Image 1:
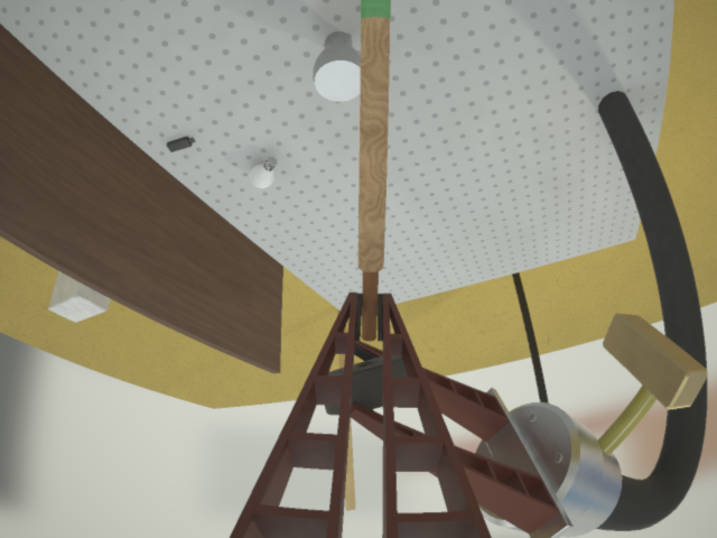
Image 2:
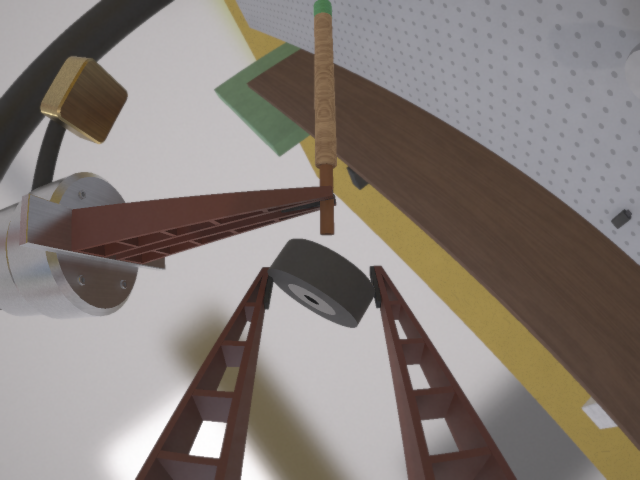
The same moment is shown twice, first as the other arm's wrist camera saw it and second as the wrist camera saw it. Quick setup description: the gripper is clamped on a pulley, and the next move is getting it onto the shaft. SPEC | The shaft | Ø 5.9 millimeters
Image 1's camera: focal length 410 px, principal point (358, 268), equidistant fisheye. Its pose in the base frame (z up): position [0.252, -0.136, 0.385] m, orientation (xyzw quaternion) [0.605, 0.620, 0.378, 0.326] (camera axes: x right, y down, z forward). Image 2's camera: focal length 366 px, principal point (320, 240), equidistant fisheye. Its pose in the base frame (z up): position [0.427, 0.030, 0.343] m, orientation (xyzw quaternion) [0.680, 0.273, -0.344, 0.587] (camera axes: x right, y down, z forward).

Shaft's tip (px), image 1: (368, 337)
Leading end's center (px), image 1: (365, 364)
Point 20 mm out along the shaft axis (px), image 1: (367, 377)
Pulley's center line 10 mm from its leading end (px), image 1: (371, 387)
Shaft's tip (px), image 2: (327, 234)
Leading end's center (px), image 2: (331, 269)
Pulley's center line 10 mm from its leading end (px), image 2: (318, 289)
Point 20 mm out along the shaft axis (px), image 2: (328, 282)
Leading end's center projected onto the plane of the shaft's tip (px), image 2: (330, 234)
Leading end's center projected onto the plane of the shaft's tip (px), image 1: (365, 335)
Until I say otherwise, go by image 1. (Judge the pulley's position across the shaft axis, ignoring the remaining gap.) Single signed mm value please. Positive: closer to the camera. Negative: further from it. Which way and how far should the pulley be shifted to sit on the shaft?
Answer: 1.2
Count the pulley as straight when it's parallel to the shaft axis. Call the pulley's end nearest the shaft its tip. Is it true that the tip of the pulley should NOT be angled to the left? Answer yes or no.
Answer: yes
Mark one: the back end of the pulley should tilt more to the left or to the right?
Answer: left
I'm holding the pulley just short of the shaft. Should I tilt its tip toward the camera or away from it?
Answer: Toward the camera.
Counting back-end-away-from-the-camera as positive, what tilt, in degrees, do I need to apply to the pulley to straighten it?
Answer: 31 degrees
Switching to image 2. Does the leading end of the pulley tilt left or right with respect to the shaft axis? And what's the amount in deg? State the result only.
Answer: 31 deg right
